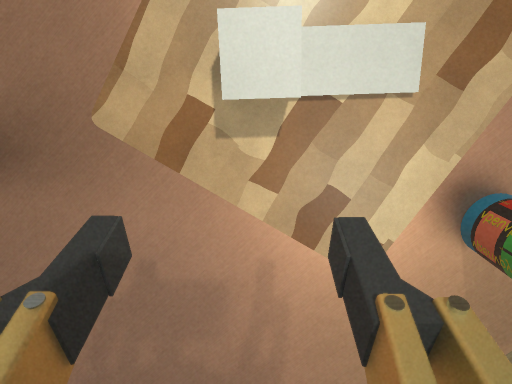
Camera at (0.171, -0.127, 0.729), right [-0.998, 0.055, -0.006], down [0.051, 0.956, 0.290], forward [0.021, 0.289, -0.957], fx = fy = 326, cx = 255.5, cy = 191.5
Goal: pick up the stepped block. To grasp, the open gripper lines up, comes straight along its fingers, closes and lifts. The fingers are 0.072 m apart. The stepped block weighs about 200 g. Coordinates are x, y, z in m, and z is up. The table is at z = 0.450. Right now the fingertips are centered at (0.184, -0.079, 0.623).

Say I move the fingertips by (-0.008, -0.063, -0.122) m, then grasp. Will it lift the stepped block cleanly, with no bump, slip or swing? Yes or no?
Yes

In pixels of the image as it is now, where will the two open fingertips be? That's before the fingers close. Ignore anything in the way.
(194, 69) and (304, 69)

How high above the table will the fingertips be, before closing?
0.051 m

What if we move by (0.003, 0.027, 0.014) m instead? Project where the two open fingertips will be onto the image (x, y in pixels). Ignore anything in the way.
(116, 326) and (329, 327)

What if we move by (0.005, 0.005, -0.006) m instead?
(123, 242) and (314, 243)
